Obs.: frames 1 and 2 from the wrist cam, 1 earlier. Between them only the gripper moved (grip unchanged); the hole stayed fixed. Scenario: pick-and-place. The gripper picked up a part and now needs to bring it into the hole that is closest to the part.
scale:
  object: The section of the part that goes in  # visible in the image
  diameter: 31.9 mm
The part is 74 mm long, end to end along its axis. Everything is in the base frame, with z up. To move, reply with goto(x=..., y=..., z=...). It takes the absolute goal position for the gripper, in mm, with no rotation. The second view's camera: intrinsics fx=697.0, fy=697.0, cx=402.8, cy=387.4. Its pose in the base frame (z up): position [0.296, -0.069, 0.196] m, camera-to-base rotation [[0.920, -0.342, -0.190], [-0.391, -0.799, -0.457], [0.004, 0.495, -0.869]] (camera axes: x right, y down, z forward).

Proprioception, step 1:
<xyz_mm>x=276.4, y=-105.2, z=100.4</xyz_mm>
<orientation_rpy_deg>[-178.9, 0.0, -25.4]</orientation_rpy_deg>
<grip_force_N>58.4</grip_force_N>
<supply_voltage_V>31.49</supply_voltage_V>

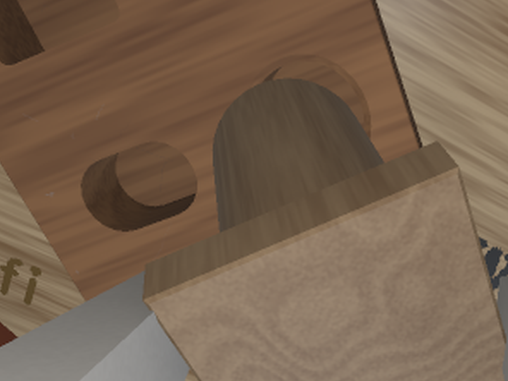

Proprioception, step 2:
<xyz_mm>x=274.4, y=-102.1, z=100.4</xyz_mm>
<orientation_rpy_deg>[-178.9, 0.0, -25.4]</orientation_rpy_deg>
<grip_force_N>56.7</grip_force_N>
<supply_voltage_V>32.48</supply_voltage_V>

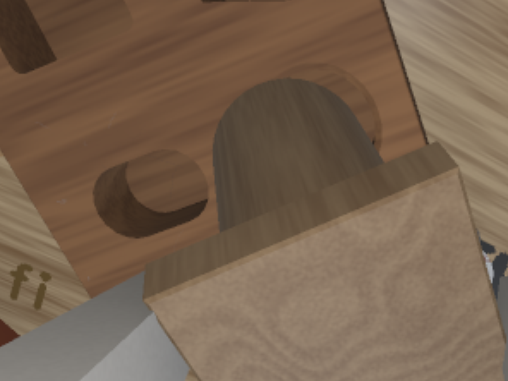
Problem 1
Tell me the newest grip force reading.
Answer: 56.7 N
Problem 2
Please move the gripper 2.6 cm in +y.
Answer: goto(x=274.4, y=-76.1, z=100.4)
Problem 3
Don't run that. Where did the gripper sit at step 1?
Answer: x=276.4, y=-105.2, z=100.4
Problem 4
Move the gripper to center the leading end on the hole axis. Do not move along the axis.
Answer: goto(x=272.3, y=-105.9, z=100.4)
